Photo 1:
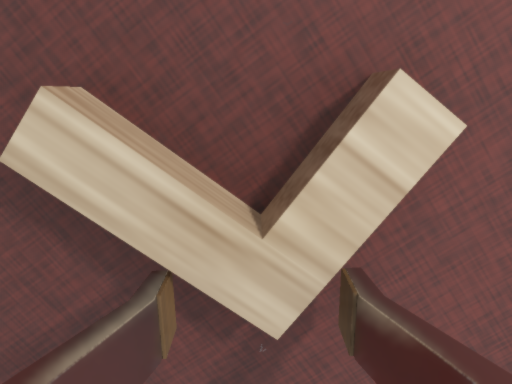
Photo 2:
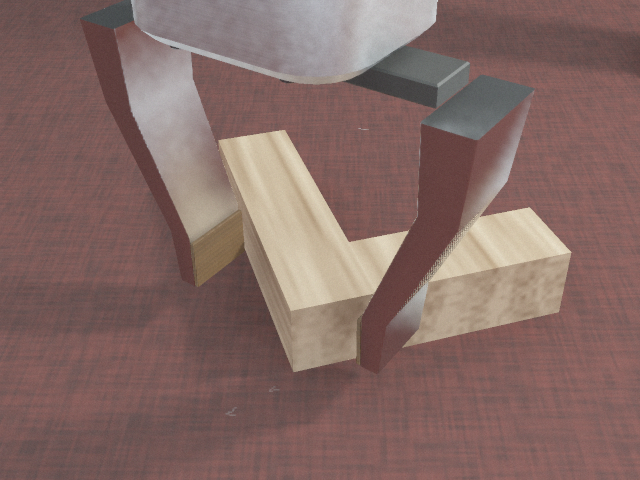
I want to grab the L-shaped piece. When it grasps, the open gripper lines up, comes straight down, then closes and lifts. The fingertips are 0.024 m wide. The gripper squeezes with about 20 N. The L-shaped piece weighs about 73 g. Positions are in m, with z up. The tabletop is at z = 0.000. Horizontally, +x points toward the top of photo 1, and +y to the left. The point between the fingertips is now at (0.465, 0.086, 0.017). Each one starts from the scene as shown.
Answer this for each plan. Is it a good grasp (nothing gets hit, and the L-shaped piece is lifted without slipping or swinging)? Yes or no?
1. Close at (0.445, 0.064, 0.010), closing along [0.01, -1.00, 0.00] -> No
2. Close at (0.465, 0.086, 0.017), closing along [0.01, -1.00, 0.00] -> No
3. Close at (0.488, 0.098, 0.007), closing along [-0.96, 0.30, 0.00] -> Yes
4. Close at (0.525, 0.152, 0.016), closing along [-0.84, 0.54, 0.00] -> Yes
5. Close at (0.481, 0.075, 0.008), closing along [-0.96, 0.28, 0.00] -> No
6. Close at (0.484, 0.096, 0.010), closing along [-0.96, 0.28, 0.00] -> Yes
